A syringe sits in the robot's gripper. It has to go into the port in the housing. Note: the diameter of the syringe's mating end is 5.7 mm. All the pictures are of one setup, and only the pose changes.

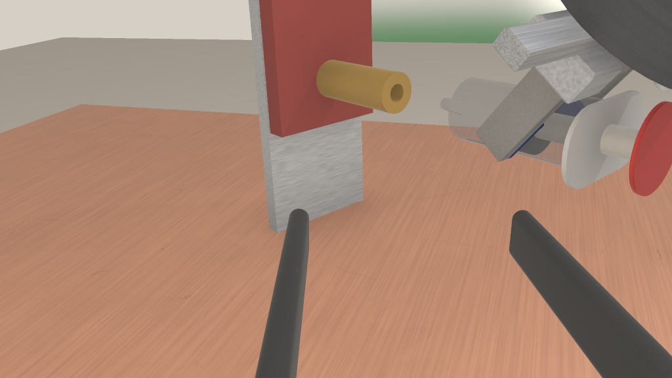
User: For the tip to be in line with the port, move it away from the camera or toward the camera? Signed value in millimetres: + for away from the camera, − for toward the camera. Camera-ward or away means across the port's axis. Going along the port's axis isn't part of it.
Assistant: 0.0
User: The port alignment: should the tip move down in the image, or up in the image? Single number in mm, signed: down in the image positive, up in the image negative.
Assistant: 0.0
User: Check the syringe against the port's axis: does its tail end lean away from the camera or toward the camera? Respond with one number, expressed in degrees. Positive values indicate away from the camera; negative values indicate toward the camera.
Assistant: 0

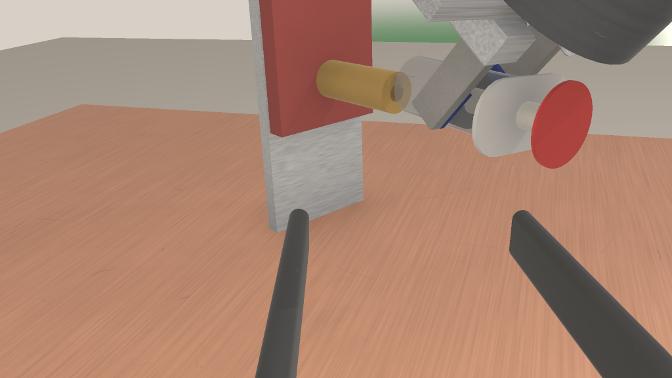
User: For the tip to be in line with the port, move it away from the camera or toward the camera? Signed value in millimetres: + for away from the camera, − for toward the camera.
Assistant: 1.6
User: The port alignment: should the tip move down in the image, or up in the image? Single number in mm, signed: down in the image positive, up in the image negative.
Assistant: 5.4
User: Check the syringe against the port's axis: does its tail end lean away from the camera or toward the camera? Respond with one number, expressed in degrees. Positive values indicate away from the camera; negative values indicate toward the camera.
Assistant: -5

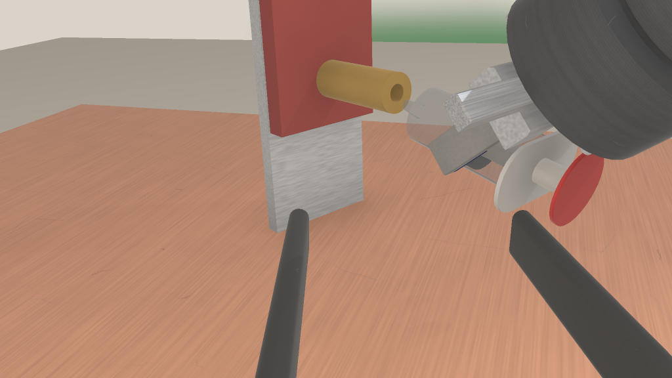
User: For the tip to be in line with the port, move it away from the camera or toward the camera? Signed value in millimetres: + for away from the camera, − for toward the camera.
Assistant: -2.5
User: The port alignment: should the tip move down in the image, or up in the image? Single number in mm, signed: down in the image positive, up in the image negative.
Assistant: -3.8
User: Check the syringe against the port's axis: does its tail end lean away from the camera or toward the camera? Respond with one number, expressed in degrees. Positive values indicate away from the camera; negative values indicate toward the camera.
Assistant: 4

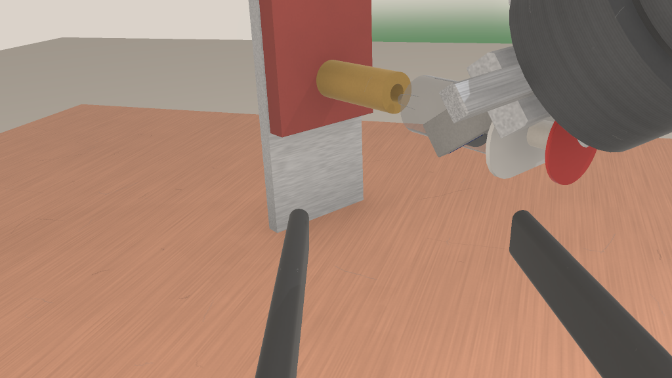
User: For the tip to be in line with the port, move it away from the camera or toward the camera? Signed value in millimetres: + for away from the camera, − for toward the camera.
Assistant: -0.8
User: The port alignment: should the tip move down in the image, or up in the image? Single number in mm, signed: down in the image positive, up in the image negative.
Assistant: -2.0
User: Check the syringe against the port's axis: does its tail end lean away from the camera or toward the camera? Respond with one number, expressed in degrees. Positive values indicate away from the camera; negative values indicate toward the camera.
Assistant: -3

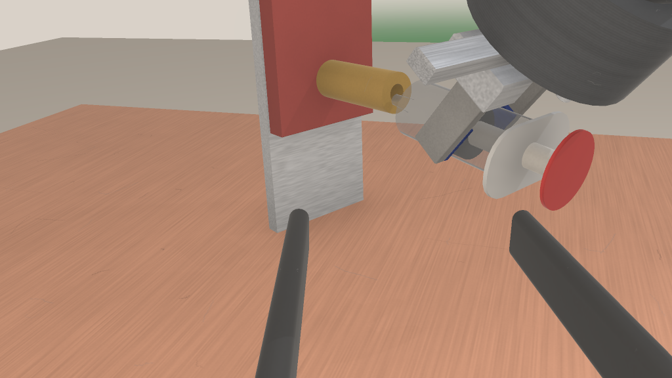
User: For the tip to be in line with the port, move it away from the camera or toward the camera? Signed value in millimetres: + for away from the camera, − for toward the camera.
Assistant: 1.8
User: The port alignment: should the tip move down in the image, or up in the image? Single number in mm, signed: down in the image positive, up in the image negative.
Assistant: -2.7
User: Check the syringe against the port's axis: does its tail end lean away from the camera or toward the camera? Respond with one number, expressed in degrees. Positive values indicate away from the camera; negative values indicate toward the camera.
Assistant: 2

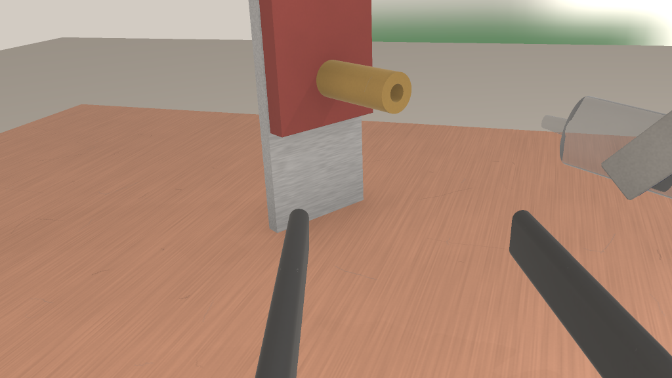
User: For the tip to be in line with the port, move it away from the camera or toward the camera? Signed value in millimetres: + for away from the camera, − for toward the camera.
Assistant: -2.9
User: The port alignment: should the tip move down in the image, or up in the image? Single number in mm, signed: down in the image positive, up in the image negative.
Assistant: 1.3
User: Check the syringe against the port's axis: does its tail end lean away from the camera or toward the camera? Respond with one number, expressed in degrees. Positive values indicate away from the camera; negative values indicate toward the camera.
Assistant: 5

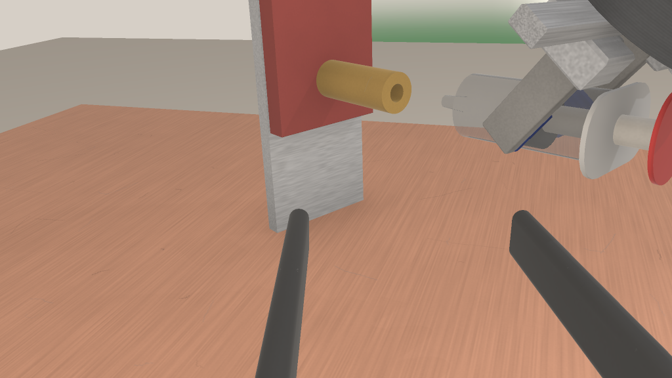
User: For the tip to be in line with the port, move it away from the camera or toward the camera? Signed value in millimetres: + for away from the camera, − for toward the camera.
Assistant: 2.8
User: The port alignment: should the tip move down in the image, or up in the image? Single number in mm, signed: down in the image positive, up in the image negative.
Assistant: 0.9
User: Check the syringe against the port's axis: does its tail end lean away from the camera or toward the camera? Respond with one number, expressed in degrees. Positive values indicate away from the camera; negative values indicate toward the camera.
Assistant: 3
